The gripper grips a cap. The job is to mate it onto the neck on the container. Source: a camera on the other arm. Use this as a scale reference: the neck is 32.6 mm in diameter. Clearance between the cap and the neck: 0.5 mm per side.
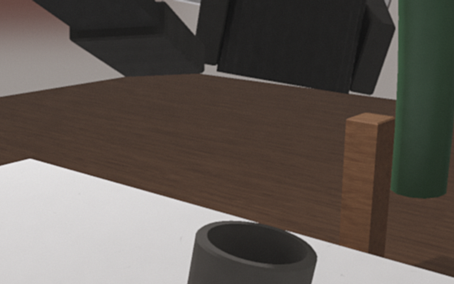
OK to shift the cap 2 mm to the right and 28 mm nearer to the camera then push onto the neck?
Not yet. Swing the cap's tail end 7 deg nearer to the camera, pivoting on its leading end. Then make that move, and push it straight on.

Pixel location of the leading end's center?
[282, 82]

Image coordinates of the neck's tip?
[257, 242]

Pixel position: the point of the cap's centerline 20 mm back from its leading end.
[295, 8]

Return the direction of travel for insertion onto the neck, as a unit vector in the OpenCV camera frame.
[-0.19, 0.92, 0.35]

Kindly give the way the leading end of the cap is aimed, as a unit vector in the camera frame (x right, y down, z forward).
[-0.16, 0.96, 0.24]

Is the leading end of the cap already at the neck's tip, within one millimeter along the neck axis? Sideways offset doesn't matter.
no

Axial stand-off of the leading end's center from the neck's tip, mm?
38 mm

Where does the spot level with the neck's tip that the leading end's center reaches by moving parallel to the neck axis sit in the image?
[256, 209]

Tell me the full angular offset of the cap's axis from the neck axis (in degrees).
7 deg
